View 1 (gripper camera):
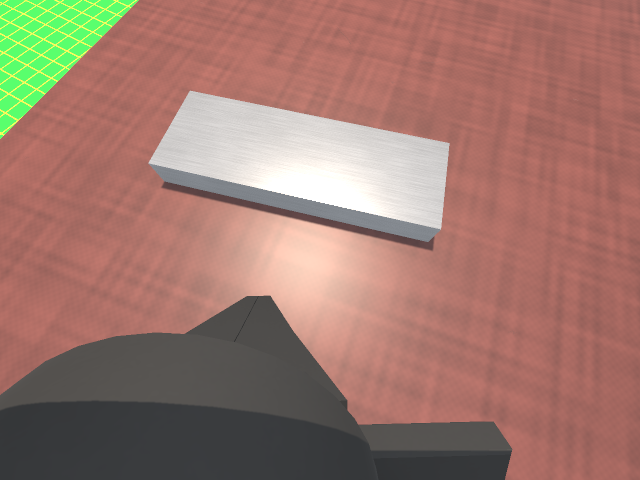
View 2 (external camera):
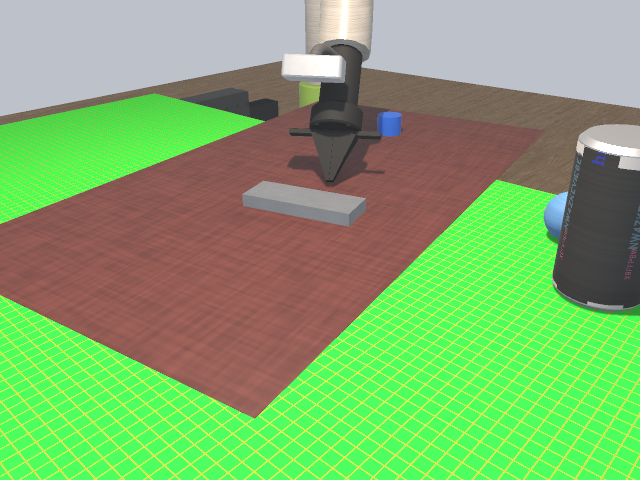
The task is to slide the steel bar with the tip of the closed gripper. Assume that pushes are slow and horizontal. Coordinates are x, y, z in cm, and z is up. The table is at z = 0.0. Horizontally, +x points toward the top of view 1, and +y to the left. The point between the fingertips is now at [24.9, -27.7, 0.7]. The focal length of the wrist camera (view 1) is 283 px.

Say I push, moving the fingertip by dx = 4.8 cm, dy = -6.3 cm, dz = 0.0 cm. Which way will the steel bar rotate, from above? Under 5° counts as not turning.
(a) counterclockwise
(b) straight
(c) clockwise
a

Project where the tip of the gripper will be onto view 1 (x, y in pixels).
[416, 189]
